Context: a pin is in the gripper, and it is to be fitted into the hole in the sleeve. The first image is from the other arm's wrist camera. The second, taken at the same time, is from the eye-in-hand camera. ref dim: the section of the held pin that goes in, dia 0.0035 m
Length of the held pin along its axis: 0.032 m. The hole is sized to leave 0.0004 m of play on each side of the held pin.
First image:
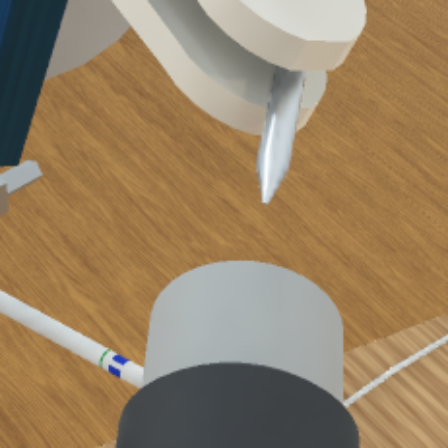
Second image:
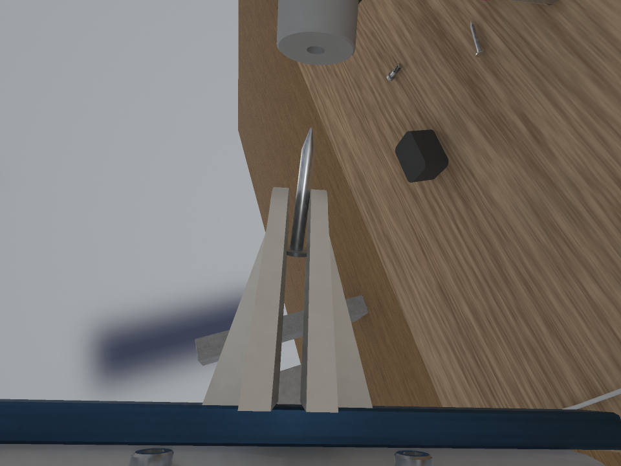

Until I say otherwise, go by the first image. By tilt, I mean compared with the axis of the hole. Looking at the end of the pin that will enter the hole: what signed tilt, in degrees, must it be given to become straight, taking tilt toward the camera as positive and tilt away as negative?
2°
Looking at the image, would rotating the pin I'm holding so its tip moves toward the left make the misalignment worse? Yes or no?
Yes
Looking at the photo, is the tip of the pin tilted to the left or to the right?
To the left.
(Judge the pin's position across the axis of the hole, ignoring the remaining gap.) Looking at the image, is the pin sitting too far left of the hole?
No
